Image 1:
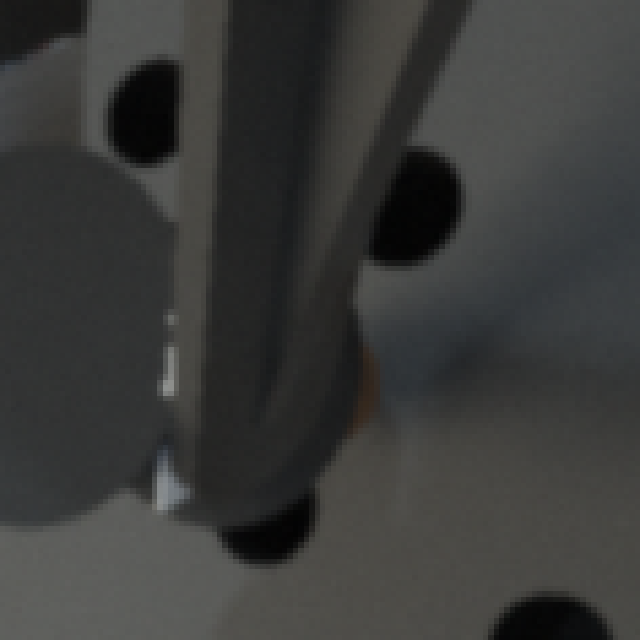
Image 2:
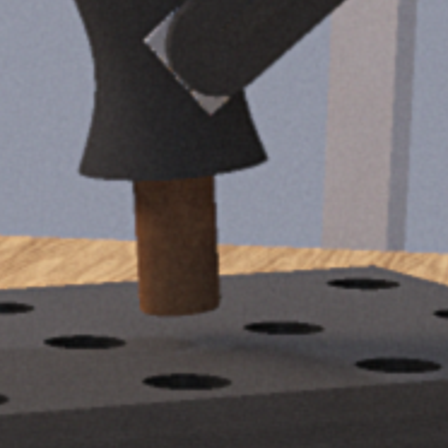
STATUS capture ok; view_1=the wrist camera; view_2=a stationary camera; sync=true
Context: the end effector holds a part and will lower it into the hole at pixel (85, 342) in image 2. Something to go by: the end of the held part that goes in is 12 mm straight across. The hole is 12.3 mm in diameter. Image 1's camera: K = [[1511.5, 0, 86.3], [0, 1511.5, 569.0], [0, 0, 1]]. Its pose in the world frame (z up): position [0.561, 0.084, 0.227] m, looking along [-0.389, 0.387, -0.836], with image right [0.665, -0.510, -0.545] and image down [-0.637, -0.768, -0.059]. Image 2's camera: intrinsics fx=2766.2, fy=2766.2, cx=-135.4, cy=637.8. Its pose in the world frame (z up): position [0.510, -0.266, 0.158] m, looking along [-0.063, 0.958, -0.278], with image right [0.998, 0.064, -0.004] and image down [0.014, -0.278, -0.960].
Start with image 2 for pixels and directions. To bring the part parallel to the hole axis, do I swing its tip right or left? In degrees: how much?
4.6° left
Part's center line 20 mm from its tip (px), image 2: (173, 173)
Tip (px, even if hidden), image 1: (326, 387)
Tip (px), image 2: (180, 308)
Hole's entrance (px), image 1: (264, 508)
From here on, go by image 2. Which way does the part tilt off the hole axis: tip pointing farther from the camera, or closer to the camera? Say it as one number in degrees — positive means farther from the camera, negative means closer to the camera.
2.5
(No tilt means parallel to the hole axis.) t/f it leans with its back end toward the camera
true
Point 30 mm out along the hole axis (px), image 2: (88, 137)
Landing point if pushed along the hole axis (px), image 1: (345, 394)
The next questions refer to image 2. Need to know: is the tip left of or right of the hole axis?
Right
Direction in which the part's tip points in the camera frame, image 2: [0.09, 0.95, 0.31]
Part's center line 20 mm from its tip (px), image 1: (224, 370)
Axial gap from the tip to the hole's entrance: 4.7 mm
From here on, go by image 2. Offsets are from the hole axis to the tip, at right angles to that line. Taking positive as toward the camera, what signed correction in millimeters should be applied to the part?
+3.6 mm
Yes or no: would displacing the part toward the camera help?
Yes
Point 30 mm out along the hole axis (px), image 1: (111, 476)
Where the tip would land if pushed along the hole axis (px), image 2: (179, 339)
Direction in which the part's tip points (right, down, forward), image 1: [0.58, -0.02, 0.82]
